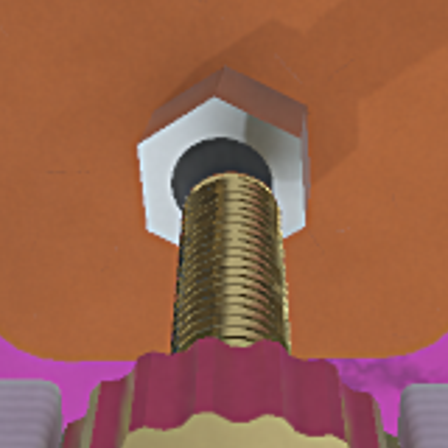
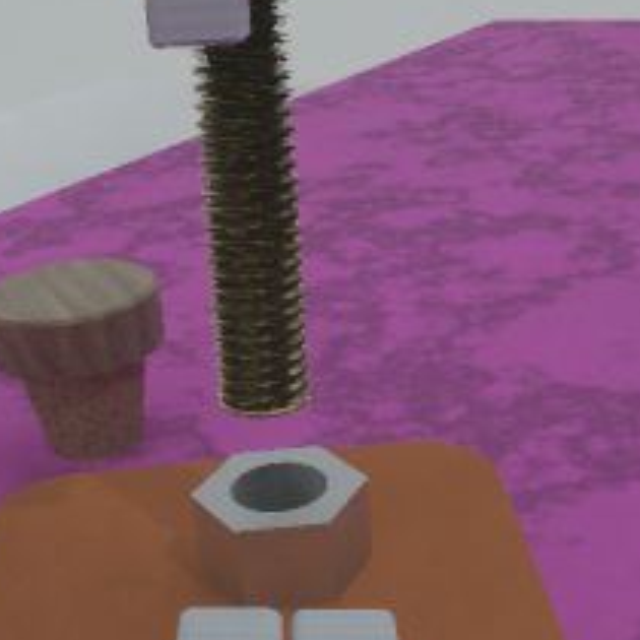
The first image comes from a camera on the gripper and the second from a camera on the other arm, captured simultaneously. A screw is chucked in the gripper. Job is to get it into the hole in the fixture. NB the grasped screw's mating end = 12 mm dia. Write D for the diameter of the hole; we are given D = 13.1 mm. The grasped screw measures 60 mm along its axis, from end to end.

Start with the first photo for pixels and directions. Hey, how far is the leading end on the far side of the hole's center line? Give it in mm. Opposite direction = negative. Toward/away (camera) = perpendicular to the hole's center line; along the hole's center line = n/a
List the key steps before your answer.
The first photo: leading end at (231, 216), hole at (222, 185)
The second photo: leading end at (264, 403), hole at (278, 486)
Let g be the gap along the axis, d the offset away from the first photo's camera, and s the offset to the right in the first photo
s ≈ 2.0 mm
In the first photo it looks 3.1 mm out along the axis: 0.4 g + 0.91 d - 0.01 s = 3.1
In the second photo it looks 10.8 mm out along the axis: 0.87 g - 0.17 d + 0.47 s = 10.8
Solving: g = 11.1 mm, d = -1.4 mm
Answer: -1.4
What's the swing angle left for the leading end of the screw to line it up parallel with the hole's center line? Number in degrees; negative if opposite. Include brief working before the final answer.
Leading end at (231, 216)
30 mm back along its center line: (230, 353)
If it were straight, that would be at (198, 344)
The difference has a component of 32.9 px right
At about 10.34 px/mm, that's 32.9 / 10.34 = 3.2 mm
Its rear end leans asin(3.2 / 30) = 6° that way, so its leading end points left
Answer: -6
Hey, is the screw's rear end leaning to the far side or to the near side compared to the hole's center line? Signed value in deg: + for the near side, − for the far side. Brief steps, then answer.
If it were straight, the screw would be seen about 25° from end-on
It's seen about 26° from end-on
Its rear end leans 26 - 25 = 1° to the far side, so its leading end points to the near side
Answer: -1
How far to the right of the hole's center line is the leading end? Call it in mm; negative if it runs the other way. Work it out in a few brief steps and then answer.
Leading end at (231, 216), hole at (222, 185)
Gap along the axis ≈ 11.1 mm
Pushed straight in, it lands at (240, 179)
Its miss has a component of 15.9 px right
Scale that way ≈ 7.93 px/mm
Offset = 15.9 / 7.93 = 2.0 mm
Answer: 2.0
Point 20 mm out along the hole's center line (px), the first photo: (202, 255)
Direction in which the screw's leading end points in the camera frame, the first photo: [0.01, -0.49, 0.87]
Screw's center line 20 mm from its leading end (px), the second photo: (253, 247)
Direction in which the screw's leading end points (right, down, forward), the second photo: [0.06, 0.90, 0.44]
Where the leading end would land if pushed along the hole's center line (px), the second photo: (272, 478)
